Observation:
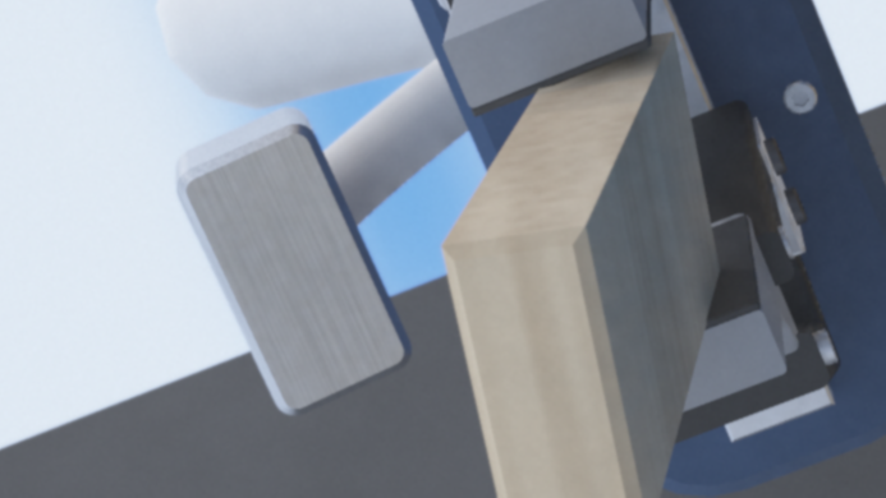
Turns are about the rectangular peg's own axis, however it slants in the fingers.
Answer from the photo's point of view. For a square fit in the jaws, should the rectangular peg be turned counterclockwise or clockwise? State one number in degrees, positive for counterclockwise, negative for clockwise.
12
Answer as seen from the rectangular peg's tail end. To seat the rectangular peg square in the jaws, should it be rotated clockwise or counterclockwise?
clockwise
